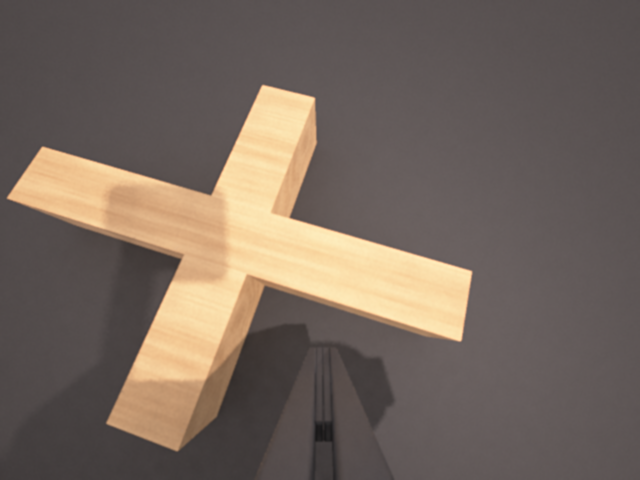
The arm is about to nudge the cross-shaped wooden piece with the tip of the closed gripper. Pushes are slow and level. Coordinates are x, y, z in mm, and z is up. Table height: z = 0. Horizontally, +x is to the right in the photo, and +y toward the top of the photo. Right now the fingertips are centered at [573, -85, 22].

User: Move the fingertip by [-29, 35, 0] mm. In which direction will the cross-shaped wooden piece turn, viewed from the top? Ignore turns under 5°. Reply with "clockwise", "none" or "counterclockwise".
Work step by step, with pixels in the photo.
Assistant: The push goes from [322, 355] to [241, 252].
In the photo, it goes mostly up.
The center of mass is at [240, 244]. Projected to the push's height, it's at [234, 239].
The push's line passes through the center of mass.
Pushing up, through the center of mass, slides it with almost no turn.
Answer: none

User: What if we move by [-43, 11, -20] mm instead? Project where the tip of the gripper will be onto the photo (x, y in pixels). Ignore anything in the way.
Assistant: [218, 319]
